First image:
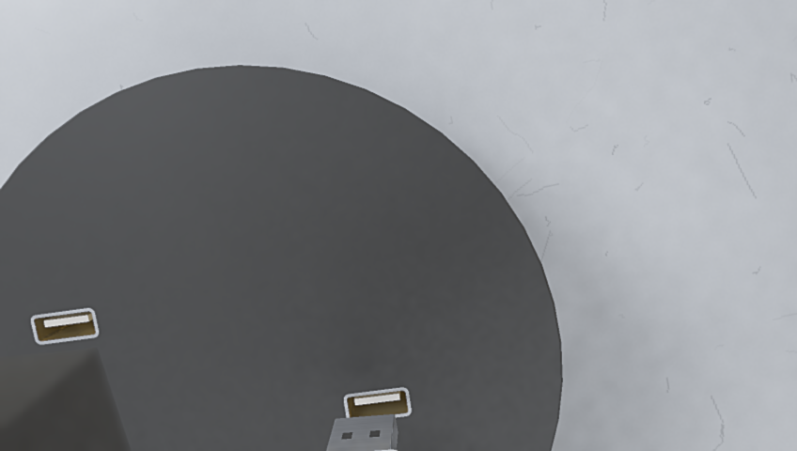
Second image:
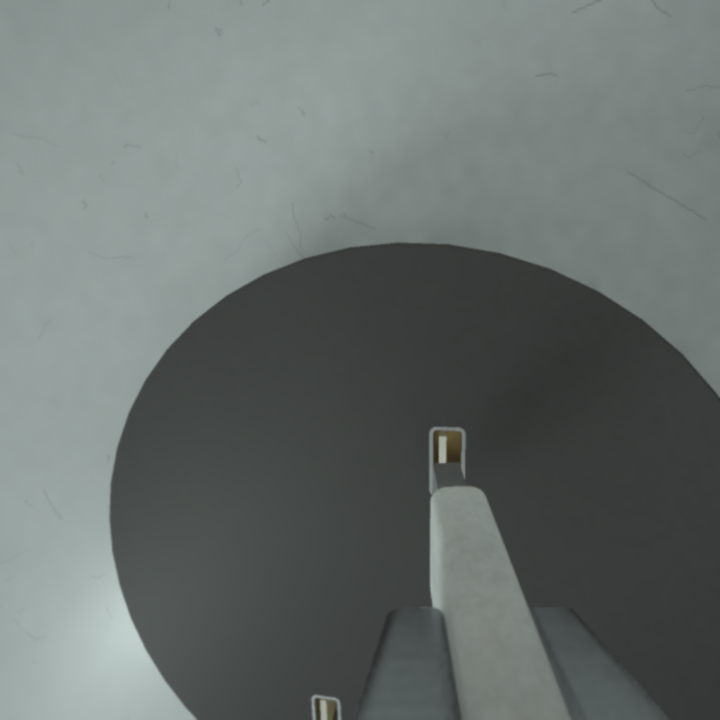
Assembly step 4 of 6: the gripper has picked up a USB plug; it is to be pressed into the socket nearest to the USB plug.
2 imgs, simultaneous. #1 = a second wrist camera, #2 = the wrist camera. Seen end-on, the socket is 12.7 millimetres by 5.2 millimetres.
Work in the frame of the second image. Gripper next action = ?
Tilt the USB plug's tail end 9° left and 4° closer to the camera, pivoting on its tip. Move the USB plug 1.7 mm closer to the camera. Then slide it straight in.
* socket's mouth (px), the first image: [377, 405]
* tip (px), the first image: [366, 425]
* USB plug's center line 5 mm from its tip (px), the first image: [363, 442]
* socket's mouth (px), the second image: [447, 462]
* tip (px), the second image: [445, 493]
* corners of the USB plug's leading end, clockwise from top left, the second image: [432, 462], [459, 461], [458, 524], [431, 524]
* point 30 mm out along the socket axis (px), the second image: [443, 567]
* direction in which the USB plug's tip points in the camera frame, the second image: [0.02, -0.27, 0.96]
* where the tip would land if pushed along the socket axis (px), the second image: [446, 471]
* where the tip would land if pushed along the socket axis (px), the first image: [369, 405]
